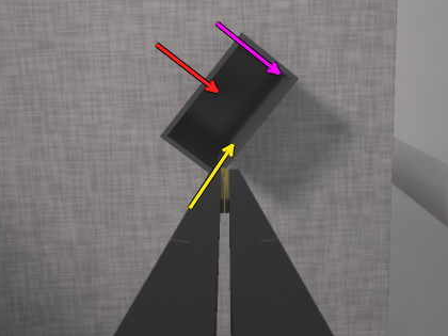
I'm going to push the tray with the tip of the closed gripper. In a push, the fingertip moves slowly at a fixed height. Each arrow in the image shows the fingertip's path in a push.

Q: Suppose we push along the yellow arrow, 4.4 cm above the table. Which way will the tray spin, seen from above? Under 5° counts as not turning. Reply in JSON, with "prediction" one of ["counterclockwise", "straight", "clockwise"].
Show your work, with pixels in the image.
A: The push goes from [190, 207] to [232, 145].
In the image, it goes mostly up.
The center of mass is at [228, 100]. Projected to the push's height, it's at [229, 105].
The push's line passes right of the center of mass.
Pushing up, right of the center of mass, turns it counterclockwise.
Answer: {"prediction": "counterclockwise"}
